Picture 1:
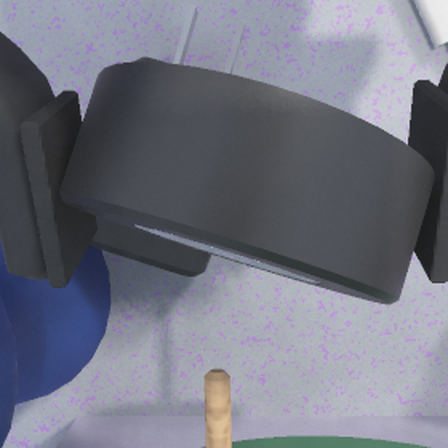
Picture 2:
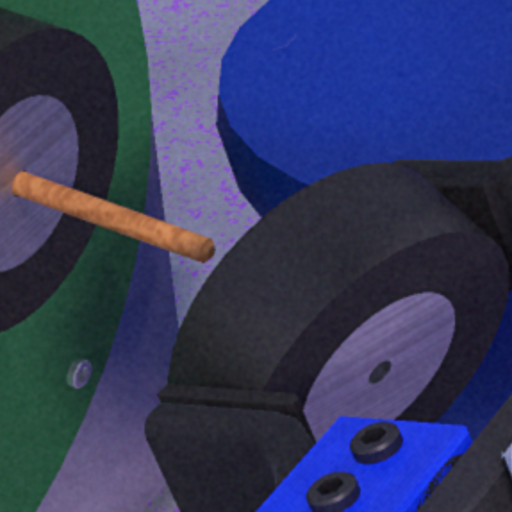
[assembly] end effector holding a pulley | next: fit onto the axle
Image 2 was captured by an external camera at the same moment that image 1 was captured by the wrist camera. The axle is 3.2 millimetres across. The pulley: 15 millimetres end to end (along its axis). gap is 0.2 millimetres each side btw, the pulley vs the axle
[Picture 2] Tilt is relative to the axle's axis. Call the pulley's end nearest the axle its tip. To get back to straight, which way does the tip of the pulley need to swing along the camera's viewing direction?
Toward the camera

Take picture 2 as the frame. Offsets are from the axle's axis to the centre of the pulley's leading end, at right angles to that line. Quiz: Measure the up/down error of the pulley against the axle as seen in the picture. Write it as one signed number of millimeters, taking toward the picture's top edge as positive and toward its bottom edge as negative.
-1 mm

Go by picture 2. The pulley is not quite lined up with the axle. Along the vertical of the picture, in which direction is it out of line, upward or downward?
Downward

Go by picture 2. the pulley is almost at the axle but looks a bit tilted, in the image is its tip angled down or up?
its tip is angled up.

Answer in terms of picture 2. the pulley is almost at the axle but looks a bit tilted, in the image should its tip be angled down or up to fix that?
its tip should be angled down.
